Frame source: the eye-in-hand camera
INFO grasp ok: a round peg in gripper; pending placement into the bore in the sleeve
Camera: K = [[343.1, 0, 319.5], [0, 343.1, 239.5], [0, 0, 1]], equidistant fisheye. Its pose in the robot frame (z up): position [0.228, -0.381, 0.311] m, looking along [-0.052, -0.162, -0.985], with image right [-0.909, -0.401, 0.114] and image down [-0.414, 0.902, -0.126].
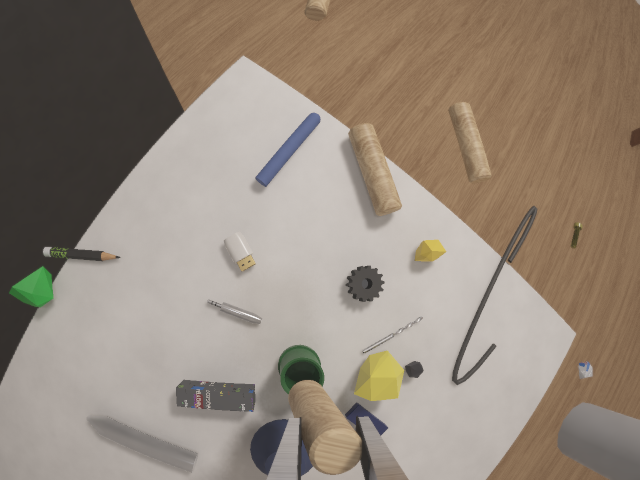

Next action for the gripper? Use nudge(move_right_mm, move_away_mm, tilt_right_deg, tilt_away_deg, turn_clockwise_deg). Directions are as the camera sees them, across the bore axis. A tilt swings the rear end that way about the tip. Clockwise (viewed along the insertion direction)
nudge(0.2, -4.0, -5, -1, 0)
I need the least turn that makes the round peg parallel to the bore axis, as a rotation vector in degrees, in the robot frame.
[-2, 5, 0]
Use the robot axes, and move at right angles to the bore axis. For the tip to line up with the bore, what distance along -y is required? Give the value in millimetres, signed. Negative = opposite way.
3
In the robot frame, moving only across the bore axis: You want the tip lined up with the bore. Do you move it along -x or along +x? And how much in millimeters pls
+x, 2 mm
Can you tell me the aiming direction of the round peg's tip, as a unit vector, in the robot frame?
[0.08, 0.03, -1.00]
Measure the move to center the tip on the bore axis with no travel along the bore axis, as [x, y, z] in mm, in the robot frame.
[2.2, -3.4, 0.0]
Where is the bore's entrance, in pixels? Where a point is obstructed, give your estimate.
[302, 378]
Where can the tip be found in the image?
[306, 396]
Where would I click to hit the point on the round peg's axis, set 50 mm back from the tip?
[321, 424]
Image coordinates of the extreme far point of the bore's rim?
[306, 394]
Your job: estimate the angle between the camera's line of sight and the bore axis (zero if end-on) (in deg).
16 degrees
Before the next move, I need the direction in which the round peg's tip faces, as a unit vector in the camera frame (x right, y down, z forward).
[-0.20, 0.12, 0.97]
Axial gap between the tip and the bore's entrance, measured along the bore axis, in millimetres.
Unclear at this size: about 16 to 45 mm. A closer look would help.
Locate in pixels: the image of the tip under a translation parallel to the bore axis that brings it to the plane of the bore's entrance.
[303, 383]
